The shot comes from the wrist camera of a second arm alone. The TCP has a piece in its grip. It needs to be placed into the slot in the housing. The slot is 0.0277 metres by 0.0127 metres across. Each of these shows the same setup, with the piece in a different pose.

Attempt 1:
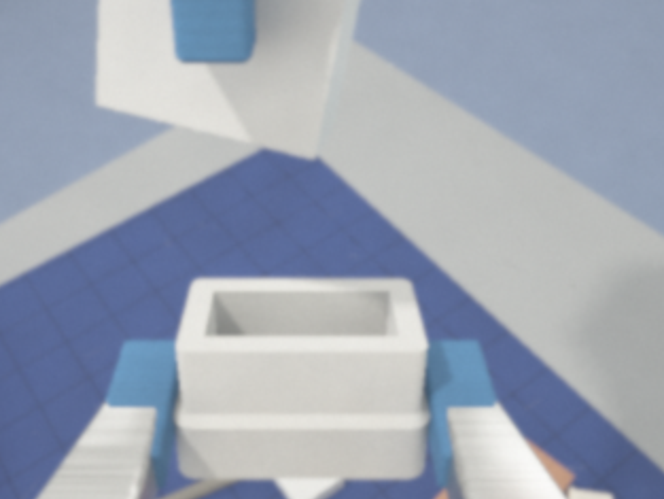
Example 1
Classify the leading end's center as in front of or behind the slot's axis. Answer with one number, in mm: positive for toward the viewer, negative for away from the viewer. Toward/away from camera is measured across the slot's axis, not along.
2.6
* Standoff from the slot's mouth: 30.2 mm

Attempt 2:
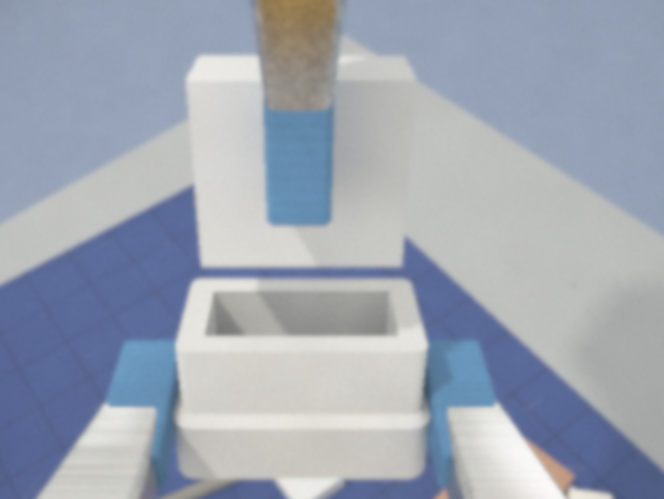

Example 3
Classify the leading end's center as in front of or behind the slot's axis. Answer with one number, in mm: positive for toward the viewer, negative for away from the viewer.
0.0

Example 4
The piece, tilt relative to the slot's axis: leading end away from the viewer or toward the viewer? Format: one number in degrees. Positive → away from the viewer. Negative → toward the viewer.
0.0
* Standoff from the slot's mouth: 11.0 mm

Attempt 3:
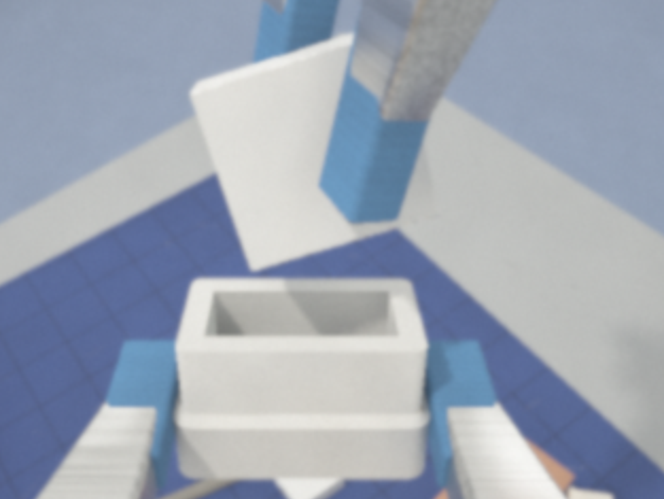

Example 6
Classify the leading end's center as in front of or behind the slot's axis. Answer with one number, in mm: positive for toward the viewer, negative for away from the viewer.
-3.5

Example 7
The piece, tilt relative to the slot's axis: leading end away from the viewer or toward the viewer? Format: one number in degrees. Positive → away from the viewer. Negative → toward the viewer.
-6.6
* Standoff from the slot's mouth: 11.9 mm

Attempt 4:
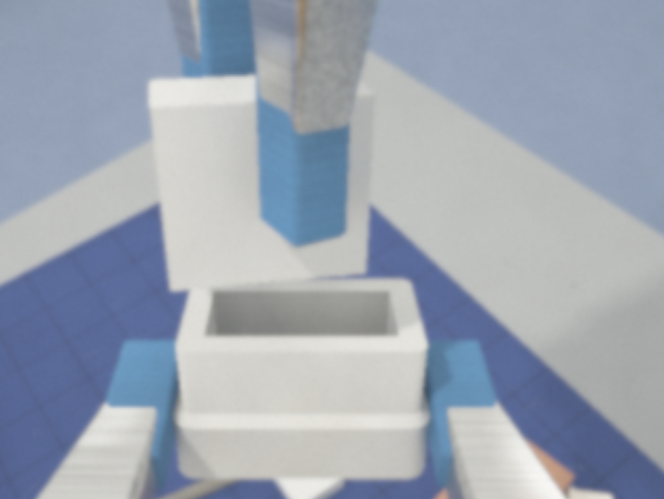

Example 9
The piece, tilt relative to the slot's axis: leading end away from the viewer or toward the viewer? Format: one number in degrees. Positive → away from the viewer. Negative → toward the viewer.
0.0
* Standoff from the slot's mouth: 8.5 mm

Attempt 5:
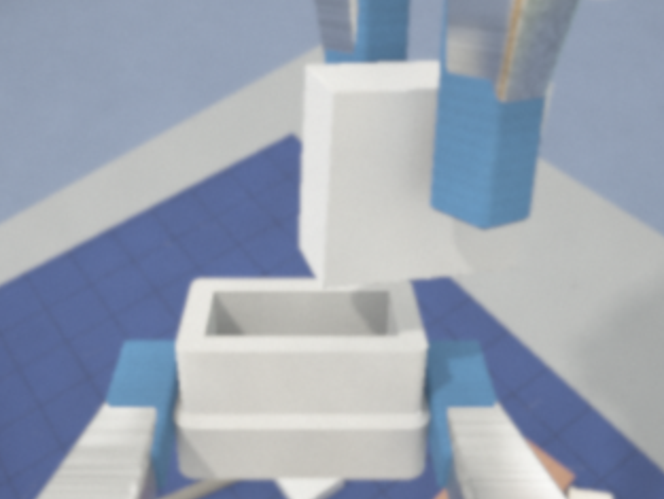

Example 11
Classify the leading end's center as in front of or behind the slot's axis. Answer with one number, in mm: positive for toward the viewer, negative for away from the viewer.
2.2

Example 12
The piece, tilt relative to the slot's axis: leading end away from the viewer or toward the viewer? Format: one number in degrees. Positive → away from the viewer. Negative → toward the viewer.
-0.2
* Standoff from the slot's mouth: 10.9 mm

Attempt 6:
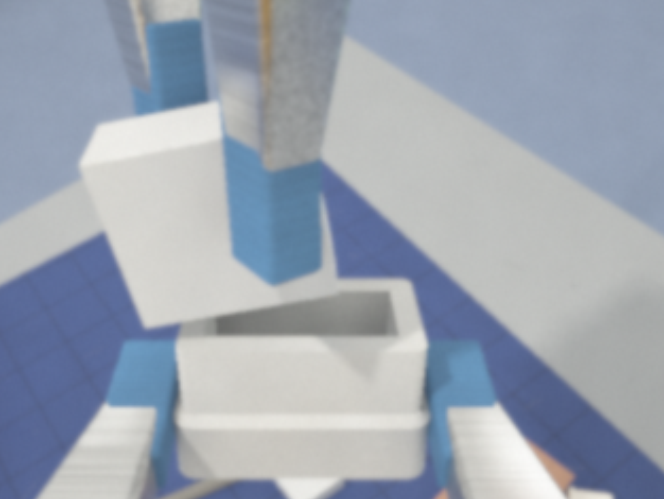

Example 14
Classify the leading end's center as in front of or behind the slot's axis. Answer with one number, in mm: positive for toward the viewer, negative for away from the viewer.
2.2

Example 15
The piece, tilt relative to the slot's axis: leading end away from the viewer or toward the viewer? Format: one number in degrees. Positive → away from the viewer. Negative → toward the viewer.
4.8
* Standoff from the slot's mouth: 5.9 mm
